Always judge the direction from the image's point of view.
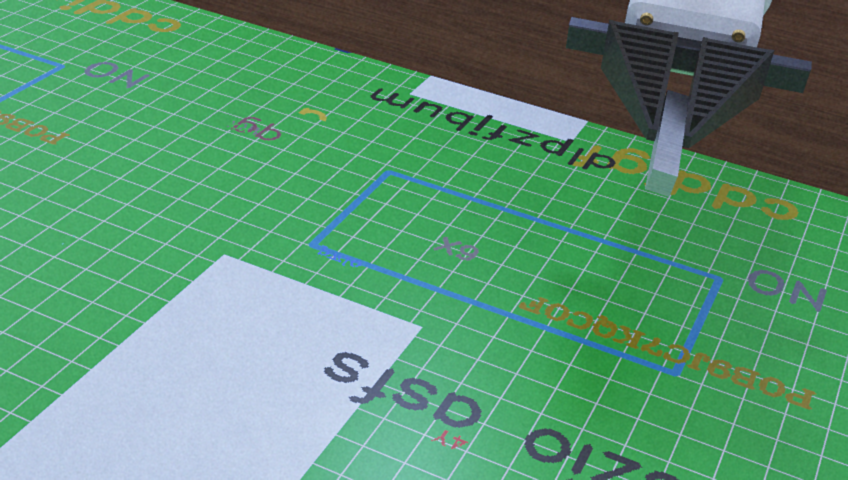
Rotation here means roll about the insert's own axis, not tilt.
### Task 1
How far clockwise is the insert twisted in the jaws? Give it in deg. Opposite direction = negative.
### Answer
7
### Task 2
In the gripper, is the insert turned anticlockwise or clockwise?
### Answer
clockwise
